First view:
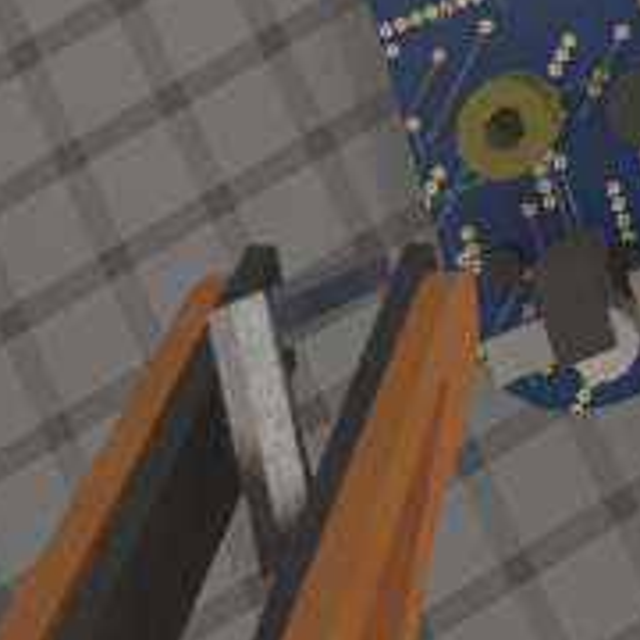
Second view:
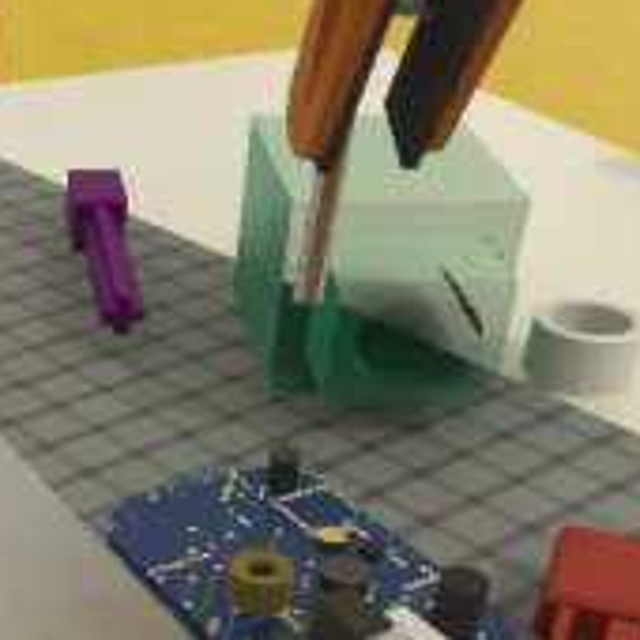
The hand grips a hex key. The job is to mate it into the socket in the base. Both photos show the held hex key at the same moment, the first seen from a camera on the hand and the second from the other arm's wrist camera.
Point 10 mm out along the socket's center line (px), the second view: (269, 508)

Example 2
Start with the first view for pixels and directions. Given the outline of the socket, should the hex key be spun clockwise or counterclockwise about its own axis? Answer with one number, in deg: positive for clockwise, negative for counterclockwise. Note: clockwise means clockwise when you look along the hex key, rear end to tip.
0

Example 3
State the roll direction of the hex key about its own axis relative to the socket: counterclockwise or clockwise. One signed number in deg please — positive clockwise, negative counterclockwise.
0
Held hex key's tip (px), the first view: (370, 275)
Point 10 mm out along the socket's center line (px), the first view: (475, 153)
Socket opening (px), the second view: (261, 566)
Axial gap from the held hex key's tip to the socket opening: 0.042 m
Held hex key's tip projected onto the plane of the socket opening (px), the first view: (507, 147)

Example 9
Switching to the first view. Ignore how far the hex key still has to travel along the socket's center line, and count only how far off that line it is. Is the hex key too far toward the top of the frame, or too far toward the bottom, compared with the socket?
Too far toward the bottom

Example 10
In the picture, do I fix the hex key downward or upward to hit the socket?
Fix it upward in the picture.
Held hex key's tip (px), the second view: (306, 302)
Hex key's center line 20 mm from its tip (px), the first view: (309, 304)

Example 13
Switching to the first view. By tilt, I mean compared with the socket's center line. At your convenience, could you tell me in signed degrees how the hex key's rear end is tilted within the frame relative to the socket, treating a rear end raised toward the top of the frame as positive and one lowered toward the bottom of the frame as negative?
+11°
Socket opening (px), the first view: (502, 129)

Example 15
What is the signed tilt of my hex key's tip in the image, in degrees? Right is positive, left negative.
-6°

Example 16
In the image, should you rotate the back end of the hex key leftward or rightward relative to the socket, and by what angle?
Leftward, 6°
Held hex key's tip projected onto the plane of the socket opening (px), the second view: (268, 573)

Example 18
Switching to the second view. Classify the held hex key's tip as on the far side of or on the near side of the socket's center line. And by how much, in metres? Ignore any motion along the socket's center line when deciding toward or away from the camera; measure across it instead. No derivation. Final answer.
0.001 m to the near side

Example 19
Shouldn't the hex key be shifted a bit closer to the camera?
No
